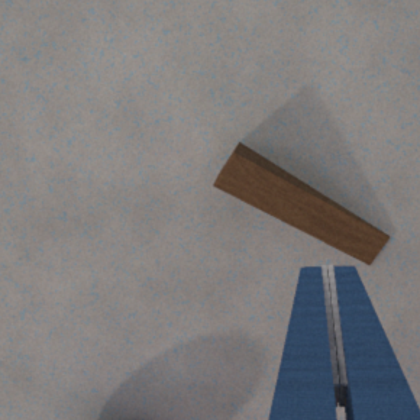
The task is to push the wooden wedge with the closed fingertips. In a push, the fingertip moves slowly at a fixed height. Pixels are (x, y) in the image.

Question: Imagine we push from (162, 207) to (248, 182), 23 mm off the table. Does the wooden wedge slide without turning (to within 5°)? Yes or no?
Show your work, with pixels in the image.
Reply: In the image, it goes mostly right.
The center of mass is at (285, 196). Projected to the push's height, it's at (285, 203).
The push's line passes above the center of mass.
Pushing right, above the center of mass, turns it clockwise.
Answer: No
